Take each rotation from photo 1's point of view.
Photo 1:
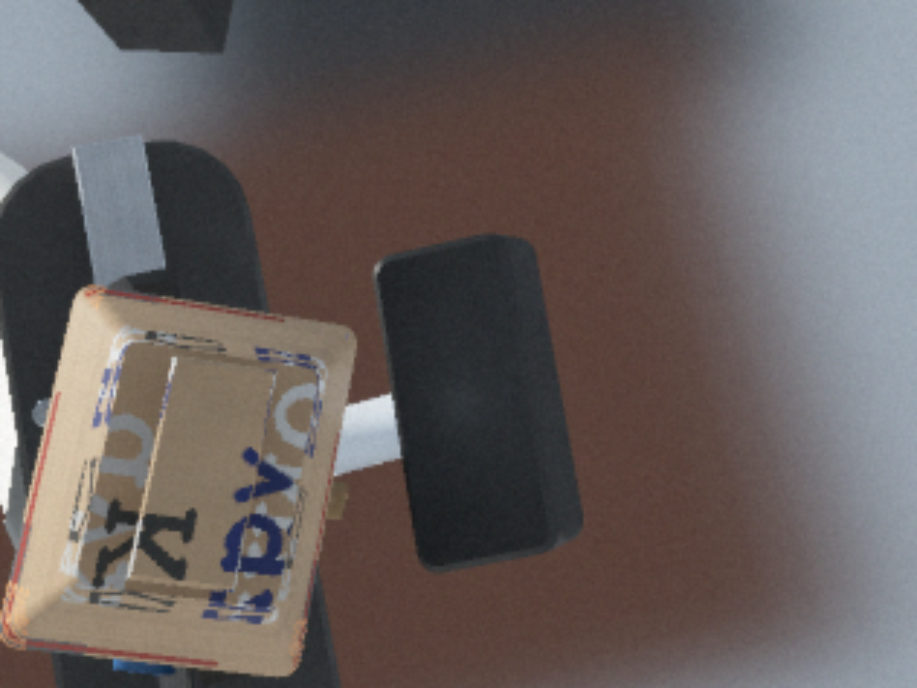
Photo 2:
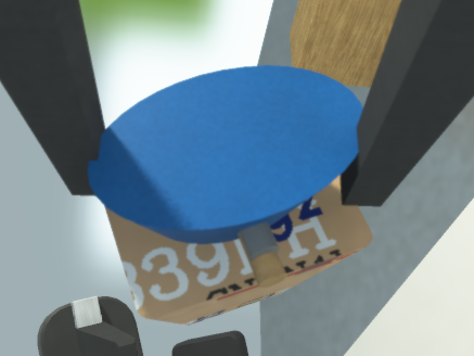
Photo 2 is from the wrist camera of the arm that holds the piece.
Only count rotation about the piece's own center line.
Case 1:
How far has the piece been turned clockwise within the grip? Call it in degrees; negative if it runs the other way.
21.6
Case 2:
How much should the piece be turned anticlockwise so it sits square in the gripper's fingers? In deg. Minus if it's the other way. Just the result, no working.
21.6
